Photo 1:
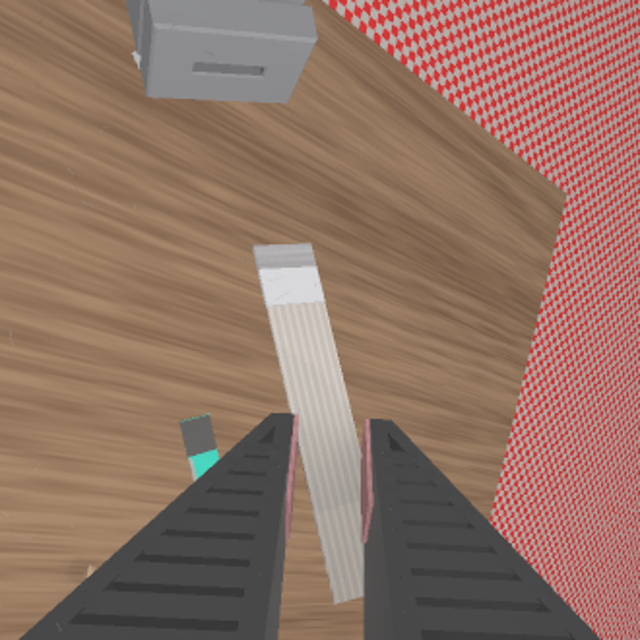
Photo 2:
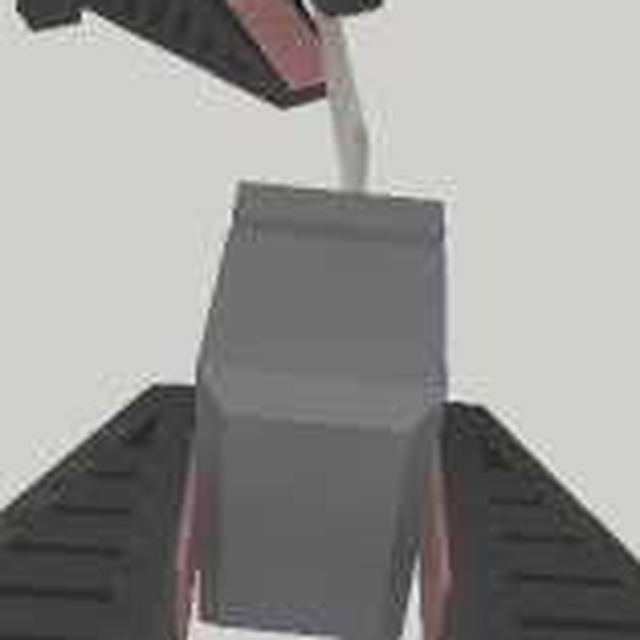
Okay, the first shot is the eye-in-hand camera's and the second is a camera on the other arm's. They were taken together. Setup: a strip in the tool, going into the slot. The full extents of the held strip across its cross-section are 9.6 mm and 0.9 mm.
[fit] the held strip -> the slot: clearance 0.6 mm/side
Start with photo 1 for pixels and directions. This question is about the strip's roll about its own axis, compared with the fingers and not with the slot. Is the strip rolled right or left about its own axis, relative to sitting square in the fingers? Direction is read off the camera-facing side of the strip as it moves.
right
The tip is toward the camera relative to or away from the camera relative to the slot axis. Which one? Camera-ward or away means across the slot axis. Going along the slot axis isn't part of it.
away
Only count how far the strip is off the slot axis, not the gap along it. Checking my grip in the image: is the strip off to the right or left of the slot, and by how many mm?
Right, 3 mm
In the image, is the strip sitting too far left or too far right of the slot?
Right
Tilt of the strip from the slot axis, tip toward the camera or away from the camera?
away
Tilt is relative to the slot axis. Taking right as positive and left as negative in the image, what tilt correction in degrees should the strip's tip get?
2°
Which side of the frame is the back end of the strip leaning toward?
Right
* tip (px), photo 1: [282, 245]
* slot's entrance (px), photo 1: [229, 70]
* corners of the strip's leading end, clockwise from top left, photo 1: [253, 245], [311, 243], [309, 246], [252, 248]
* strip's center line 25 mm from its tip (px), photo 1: [317, 395]
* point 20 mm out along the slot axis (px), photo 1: [256, 201]
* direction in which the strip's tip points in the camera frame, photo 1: [-0.23, -0.97, 0.11]
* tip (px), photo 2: [359, 190]
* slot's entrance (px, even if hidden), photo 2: [330, 320]
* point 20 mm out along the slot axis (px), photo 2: [344, 192]
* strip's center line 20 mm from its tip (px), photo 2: [340, 91]
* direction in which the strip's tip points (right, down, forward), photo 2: [0.09, 0.71, -0.70]
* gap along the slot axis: 26 mm
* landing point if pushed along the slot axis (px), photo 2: [345, 354]
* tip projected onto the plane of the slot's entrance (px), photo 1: [248, 78]
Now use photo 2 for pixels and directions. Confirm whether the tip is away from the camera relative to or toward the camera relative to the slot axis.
away
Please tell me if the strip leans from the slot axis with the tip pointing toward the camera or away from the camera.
away
